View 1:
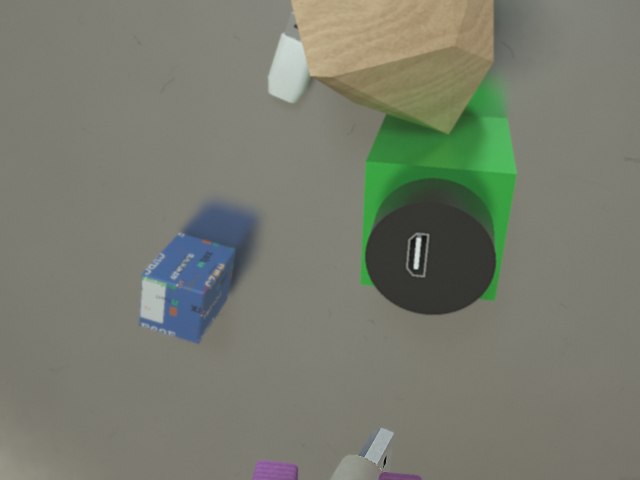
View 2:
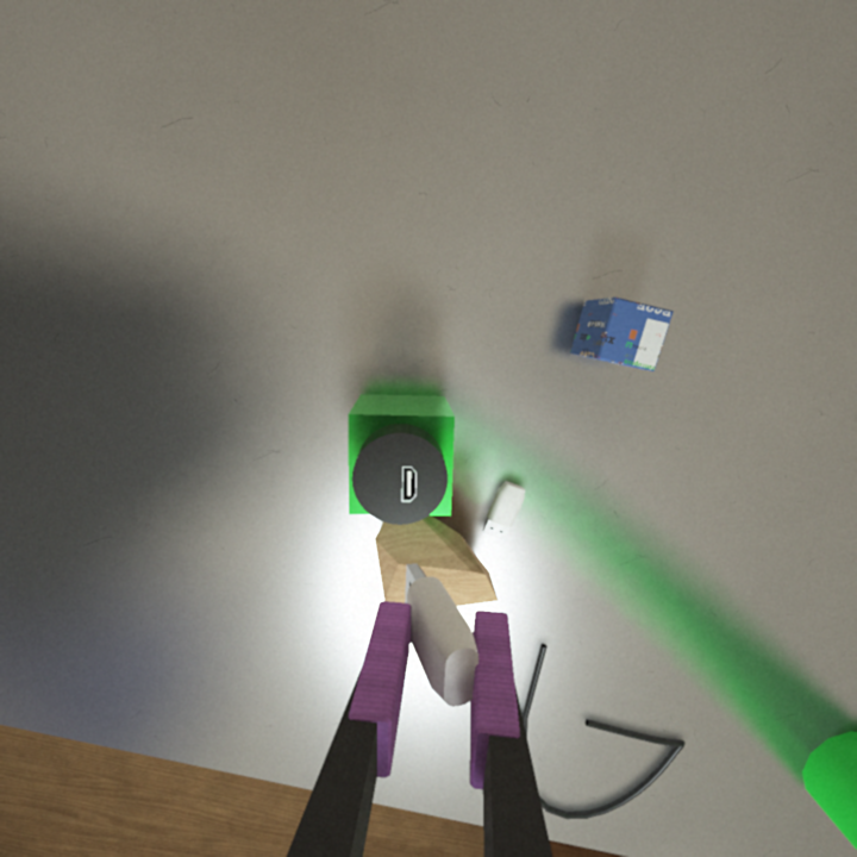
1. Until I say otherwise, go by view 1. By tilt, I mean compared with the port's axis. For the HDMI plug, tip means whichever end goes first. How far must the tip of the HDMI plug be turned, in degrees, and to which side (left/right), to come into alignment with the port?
15 degrees, left
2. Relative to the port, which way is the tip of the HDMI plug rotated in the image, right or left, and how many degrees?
Right, 15 degrees
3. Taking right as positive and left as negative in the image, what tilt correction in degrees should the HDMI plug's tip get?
-15°
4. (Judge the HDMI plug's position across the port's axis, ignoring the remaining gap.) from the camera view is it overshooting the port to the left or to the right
to the left
